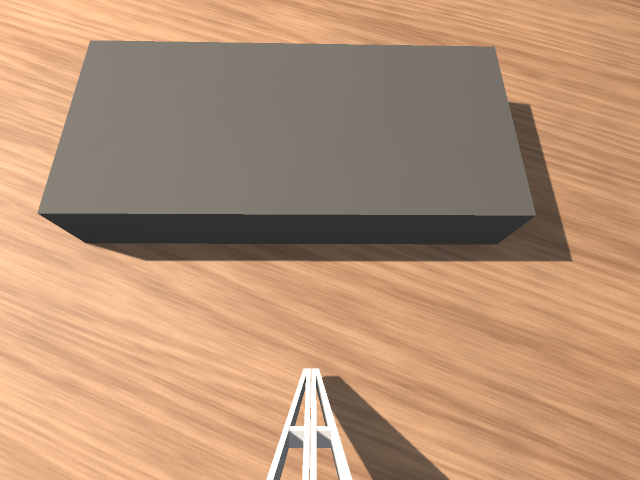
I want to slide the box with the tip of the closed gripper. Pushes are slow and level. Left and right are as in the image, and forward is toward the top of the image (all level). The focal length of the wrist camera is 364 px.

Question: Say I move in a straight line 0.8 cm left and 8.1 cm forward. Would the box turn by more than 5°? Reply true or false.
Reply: false

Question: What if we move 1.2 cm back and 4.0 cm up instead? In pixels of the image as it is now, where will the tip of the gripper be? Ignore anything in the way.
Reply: [310, 423]
